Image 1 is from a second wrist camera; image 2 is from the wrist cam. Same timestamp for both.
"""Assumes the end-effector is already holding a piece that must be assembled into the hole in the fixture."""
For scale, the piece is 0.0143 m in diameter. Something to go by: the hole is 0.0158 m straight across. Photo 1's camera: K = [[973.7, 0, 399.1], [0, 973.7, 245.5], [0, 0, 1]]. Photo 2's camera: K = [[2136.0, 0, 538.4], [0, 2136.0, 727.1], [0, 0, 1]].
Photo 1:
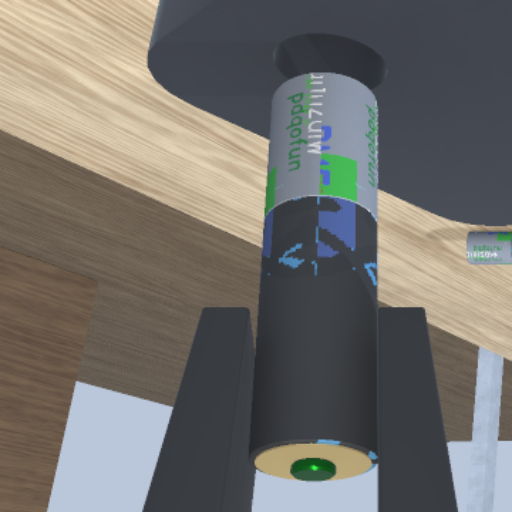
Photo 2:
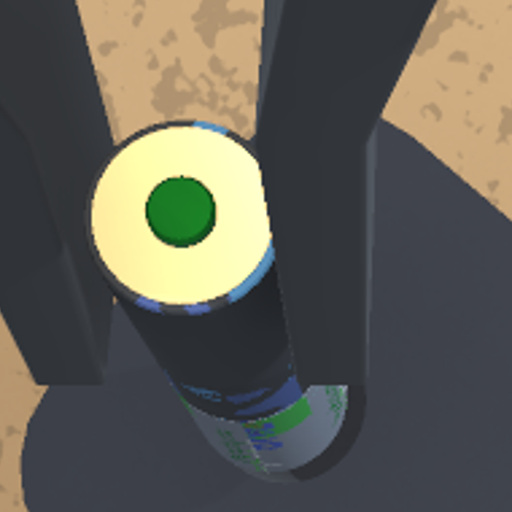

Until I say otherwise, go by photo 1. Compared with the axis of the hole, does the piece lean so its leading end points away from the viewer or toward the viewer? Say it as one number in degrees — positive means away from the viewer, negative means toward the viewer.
11

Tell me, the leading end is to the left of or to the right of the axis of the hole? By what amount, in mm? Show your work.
Leading end at [324, 104], hole at [330, 65]
Gap along the axis ≈ 6.0 mm
Pushed straight in, it lands at [330, 66]
Its miss has a component of 0.4 px to the right
Scale that way ≈ 7.29 px/mm
Offset = 0.4 / 7.29 = 0.1 mm
=> Right, 0.1 mm

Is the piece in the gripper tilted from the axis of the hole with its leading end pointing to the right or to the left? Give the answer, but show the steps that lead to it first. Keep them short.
Leading end at [324, 104]
50 mm back along its center line: [313, 464]
If it were straight, that would be at [269, 477]
The difference has a component of 39.9 px to the right
At about 8.78 px/mm, that's 39.9 / 8.78 = 4.5 mm
Its tail end leans asin(4.5 / 50) = 5° that way, so its leading end points to the left
=> Left

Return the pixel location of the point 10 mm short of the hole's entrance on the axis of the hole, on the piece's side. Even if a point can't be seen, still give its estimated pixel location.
[320, 130]

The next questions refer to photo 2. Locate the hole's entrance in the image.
[285, 400]

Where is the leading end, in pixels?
[271, 398]

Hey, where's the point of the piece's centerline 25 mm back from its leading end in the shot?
[233, 319]

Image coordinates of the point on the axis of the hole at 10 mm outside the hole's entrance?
[260, 391]

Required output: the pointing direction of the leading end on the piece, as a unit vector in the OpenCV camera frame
[0.00, 0.11, 0.99]

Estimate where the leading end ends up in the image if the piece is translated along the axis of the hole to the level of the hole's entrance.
[285, 403]

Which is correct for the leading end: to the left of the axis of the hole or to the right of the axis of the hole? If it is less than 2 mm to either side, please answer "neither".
neither
